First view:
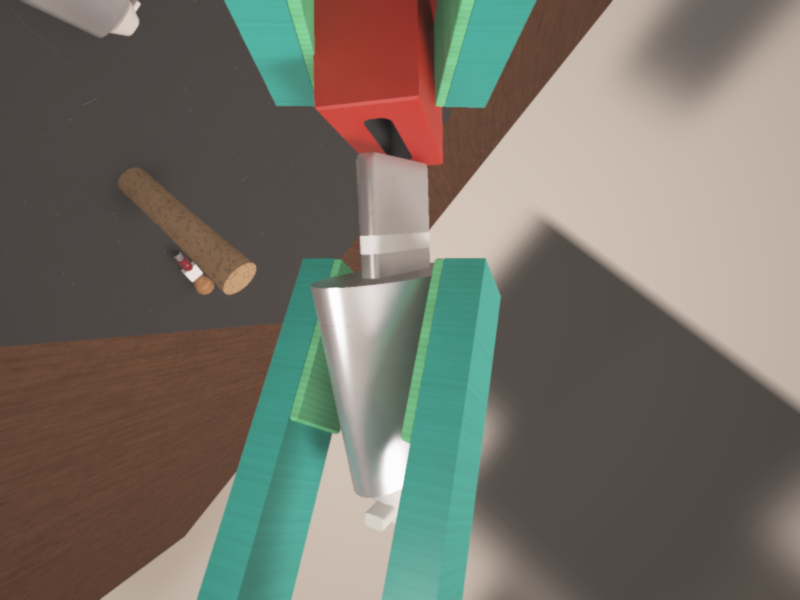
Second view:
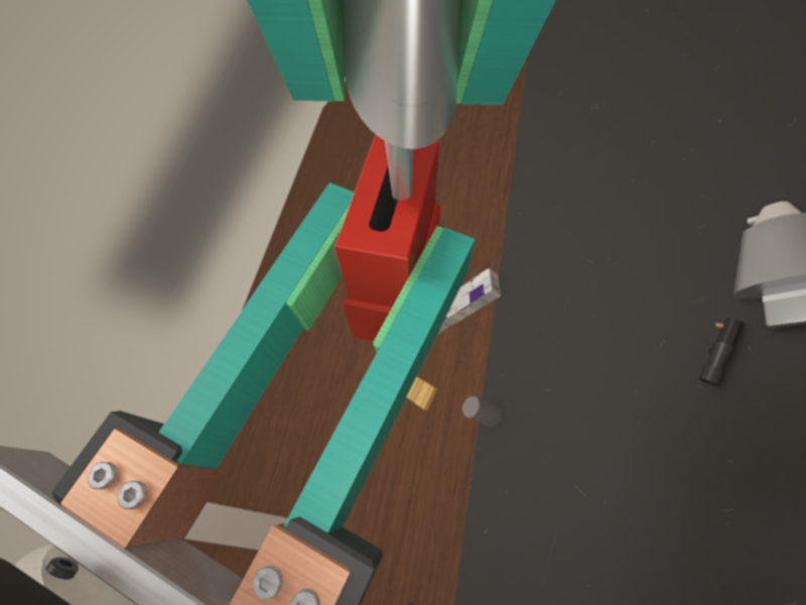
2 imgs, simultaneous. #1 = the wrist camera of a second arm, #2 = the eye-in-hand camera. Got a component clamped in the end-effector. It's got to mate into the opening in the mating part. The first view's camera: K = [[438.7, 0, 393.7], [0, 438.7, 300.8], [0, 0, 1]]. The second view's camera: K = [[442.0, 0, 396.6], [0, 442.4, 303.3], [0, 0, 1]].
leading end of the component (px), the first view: (394, 159)
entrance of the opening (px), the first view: (390, 142)
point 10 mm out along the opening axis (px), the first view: (391, 191)
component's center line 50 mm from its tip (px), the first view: (403, 379)
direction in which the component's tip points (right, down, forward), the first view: [-0.04, -0.99, -0.16]
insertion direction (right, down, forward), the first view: [-0.02, -1.00, -0.02]
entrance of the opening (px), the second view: (390, 190)
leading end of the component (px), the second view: (397, 167)
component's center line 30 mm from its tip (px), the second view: (398, 40)
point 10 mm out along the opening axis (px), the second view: (388, 159)
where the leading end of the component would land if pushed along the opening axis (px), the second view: (397, 173)
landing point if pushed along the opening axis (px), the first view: (394, 151)
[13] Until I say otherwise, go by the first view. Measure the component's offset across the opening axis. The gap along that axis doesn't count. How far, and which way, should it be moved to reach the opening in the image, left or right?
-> 1 mm left
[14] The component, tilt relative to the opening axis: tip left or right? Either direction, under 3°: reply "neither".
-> neither
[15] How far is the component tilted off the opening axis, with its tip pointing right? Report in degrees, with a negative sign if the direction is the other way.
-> -1
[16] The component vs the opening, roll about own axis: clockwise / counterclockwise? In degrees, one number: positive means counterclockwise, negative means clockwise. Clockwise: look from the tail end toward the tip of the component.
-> 19
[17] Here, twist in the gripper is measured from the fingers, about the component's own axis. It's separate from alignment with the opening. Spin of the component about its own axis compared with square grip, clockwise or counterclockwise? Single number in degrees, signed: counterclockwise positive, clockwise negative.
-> 7
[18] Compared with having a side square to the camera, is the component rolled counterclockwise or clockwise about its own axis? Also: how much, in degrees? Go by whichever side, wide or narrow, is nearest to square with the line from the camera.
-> counterclockwise, 31°
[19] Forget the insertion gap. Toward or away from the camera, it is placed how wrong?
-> Too far away from the camera
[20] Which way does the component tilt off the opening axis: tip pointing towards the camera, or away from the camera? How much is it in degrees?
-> towards, 8°
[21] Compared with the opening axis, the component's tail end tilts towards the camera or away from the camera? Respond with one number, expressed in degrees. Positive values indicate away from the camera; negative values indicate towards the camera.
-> 8
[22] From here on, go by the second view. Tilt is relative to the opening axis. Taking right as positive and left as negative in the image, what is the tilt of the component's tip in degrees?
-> -3°
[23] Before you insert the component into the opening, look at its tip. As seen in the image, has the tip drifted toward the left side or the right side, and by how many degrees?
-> The left side, 3 degrees
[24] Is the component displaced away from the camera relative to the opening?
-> Yes
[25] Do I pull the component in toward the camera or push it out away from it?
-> Pull it in toward the camera, 6 mm.
